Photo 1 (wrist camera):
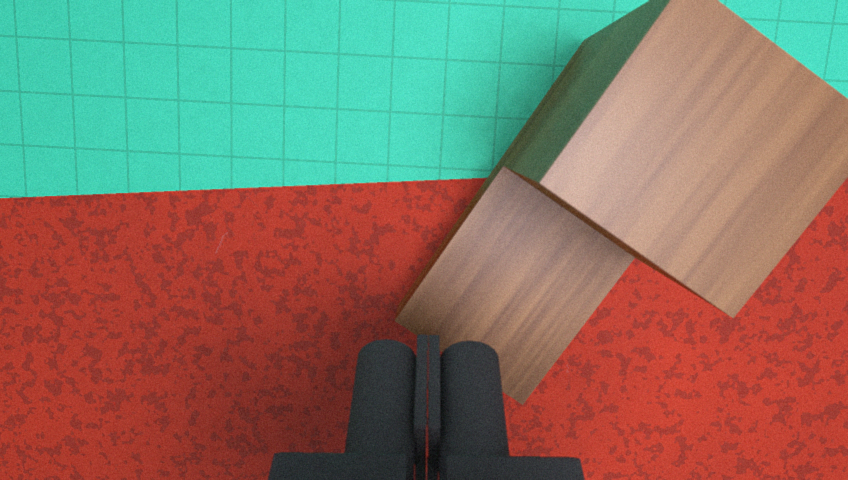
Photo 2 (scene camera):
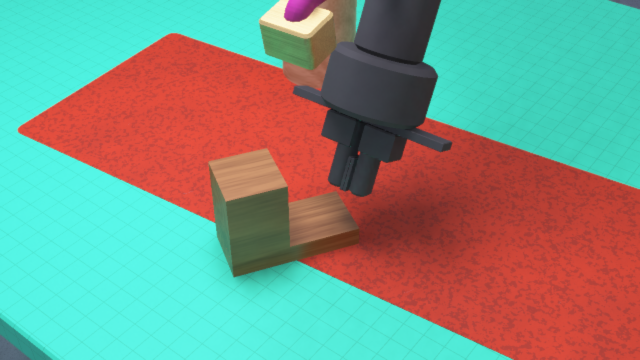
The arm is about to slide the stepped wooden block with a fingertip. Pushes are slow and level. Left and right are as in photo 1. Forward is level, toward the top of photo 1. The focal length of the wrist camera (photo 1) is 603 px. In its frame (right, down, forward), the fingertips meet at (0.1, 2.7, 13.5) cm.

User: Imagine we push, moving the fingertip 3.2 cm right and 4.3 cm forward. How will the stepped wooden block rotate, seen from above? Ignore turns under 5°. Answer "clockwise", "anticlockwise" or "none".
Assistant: clockwise
